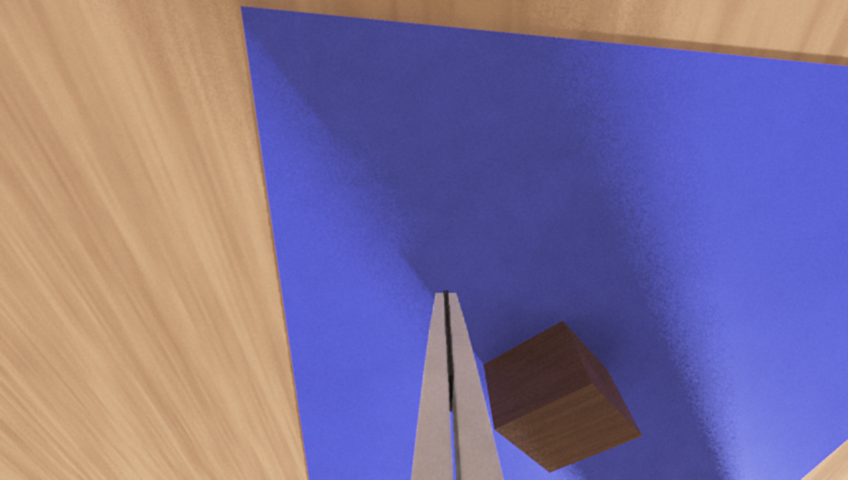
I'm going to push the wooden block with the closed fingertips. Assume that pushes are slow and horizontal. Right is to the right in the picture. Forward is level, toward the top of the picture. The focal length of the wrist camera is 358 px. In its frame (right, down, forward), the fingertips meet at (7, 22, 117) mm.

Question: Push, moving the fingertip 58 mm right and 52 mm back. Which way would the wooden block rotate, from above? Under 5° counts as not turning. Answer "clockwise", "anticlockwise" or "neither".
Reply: clockwise

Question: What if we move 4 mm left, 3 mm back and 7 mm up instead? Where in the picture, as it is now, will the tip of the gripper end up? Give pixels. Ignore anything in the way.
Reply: (433, 330)

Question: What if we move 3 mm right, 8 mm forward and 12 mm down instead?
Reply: (453, 267)
